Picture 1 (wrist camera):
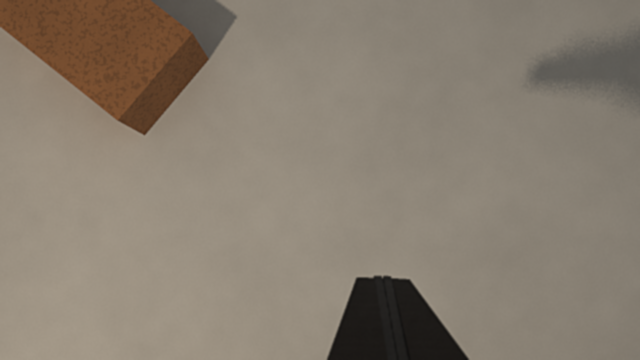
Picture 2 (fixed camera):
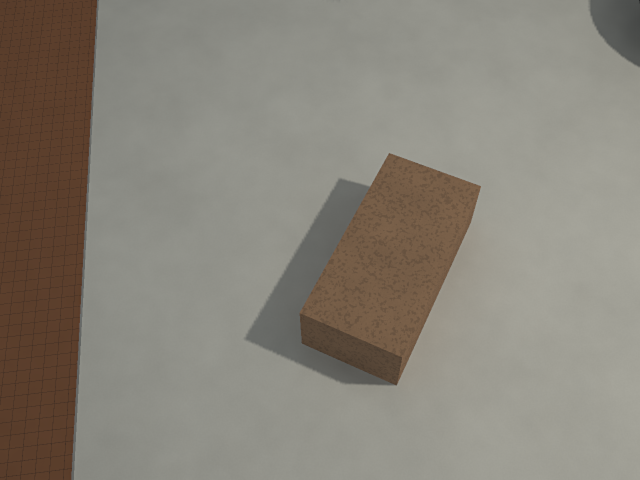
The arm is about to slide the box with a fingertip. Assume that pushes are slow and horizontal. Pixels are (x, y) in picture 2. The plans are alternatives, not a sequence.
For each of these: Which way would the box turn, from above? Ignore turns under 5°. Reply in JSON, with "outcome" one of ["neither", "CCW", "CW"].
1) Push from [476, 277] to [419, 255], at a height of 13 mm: {"outcome": "CCW"}
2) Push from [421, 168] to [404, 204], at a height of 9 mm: {"outcome": "neither"}
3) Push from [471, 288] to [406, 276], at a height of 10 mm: {"outcome": "neither"}
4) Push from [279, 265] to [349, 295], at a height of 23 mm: {"outcome": "CCW"}
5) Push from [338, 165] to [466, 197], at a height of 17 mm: {"outcome": "CW"}
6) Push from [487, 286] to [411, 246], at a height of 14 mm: {"outcome": "CCW"}
